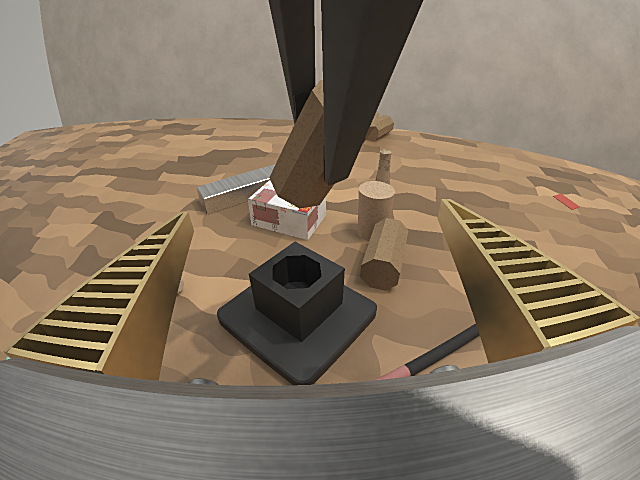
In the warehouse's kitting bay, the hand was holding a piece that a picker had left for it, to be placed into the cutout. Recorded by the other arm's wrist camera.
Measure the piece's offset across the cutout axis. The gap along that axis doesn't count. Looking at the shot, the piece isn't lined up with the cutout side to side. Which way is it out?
Right
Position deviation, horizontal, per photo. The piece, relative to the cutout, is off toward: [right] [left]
Right
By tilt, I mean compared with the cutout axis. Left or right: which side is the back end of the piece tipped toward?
Right
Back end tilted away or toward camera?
toward
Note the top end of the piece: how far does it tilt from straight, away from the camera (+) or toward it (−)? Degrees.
-20.2°
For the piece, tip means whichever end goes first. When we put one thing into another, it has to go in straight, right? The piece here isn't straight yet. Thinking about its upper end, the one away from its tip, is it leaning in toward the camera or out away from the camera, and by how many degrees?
In toward the camera, 20.2 degrees.
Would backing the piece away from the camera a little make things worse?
Yes
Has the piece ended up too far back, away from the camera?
Yes
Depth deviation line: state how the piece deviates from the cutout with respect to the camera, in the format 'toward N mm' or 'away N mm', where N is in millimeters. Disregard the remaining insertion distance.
away 3 mm
